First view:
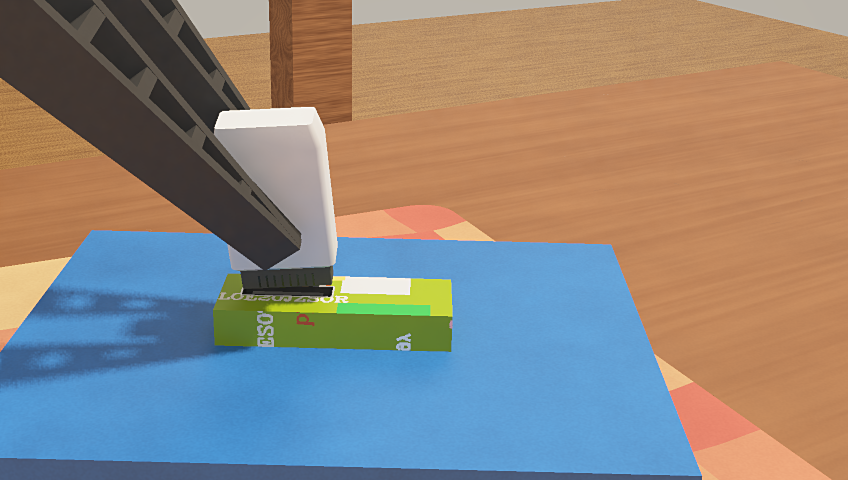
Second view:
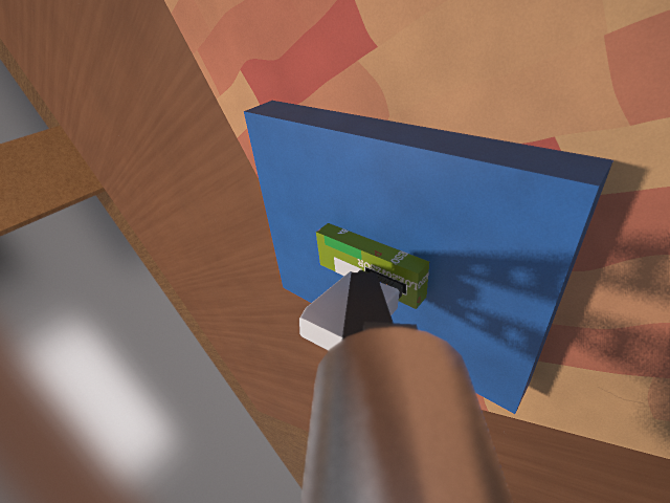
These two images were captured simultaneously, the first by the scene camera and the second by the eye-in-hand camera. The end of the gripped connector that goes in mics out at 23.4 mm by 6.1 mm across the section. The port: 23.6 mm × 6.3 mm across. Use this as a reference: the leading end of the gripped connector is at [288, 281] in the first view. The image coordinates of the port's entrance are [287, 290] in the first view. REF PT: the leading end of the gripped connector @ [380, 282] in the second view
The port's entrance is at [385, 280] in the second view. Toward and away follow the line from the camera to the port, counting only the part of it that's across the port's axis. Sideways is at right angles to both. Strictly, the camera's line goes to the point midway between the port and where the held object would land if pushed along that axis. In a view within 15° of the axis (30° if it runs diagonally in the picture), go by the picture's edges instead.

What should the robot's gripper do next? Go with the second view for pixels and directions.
Tilt the gripped connector's back end 10° to the far side, pivoting on its tip. Shift the gripped connector 0.8 mm right and 0.6 mm to the far side. Then push it straight in.

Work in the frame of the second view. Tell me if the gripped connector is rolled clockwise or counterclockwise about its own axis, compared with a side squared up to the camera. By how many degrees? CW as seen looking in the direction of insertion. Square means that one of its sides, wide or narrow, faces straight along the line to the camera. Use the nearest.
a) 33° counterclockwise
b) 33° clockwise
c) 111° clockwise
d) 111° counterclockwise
a
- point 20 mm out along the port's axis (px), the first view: [286, 220]
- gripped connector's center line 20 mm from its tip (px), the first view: [279, 215]
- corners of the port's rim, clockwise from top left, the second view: [365, 266], [406, 284], [406, 294], [365, 276]
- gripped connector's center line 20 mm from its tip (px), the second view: [359, 303]
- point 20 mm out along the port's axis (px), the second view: [360, 304]
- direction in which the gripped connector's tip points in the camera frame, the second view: [0.57, -0.41, 0.71]
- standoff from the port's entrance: 3.2 mm
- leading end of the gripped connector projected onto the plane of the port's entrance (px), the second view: [384, 278]
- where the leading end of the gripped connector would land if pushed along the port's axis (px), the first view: [288, 292]

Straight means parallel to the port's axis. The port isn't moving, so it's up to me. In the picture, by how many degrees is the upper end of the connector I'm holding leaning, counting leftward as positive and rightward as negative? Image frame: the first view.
6°

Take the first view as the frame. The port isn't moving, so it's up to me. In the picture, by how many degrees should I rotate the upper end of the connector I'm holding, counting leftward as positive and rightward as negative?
-6°
